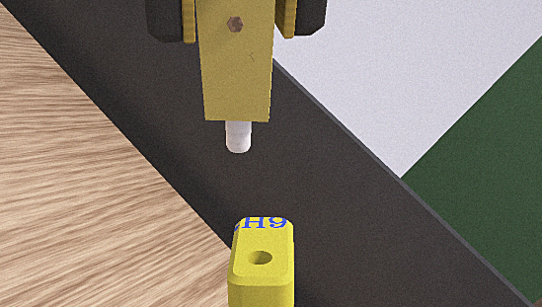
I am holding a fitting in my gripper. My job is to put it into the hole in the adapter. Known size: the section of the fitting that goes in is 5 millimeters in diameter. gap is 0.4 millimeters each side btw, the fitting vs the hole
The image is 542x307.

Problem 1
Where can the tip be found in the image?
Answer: (238, 148)

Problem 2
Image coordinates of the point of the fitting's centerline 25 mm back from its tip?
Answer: (237, 24)

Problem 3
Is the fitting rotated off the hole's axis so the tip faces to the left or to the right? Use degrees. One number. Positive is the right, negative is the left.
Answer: -1

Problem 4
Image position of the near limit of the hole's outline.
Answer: (259, 264)

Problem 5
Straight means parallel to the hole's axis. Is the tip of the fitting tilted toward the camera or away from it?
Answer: away

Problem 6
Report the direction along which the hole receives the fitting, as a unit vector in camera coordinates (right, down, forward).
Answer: [0.01, 0.91, 0.42]

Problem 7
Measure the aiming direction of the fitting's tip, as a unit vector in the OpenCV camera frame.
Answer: [-0.01, 0.87, 0.50]

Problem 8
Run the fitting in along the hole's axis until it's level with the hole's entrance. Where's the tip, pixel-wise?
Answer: (242, 254)

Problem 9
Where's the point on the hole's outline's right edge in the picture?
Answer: (272, 257)

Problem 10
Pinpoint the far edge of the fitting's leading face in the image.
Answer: (238, 144)

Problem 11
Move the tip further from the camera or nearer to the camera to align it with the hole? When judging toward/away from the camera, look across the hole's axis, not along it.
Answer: Nearer

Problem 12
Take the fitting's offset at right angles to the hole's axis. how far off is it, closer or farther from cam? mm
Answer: farther, 1 mm

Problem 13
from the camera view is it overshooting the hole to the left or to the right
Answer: to the left

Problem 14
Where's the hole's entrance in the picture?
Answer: (259, 257)

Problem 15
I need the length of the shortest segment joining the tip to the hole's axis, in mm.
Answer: 4 mm
